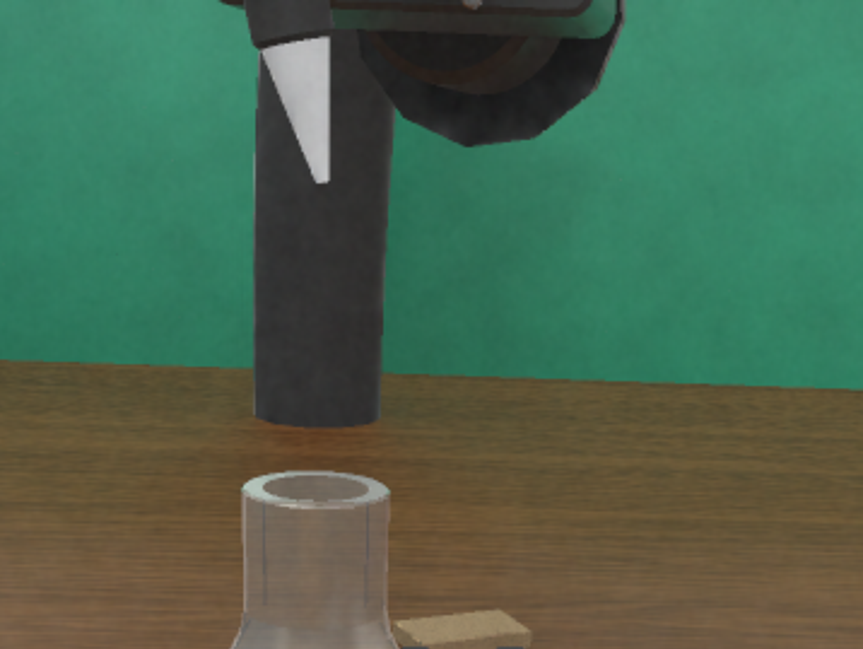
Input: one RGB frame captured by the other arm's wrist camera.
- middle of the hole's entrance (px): (316, 487)
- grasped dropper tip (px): (322, 182)
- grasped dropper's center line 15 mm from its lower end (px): (302, 82)
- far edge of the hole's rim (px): (316, 475)
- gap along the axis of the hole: 49.0 mm
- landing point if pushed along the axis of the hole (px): (321, 478)
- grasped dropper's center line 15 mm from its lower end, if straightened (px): (323, 81)

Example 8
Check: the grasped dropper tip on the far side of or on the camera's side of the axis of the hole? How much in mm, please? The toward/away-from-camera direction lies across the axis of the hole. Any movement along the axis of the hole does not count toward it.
6.9 mm to the far side

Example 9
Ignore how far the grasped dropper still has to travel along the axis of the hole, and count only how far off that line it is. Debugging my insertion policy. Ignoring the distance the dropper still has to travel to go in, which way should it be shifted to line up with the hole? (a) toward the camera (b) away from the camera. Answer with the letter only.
a

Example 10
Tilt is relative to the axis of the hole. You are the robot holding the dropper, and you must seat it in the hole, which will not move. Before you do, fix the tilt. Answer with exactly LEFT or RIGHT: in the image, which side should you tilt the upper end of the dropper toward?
RIGHT

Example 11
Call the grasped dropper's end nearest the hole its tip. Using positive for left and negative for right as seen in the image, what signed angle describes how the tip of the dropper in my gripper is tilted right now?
-12°
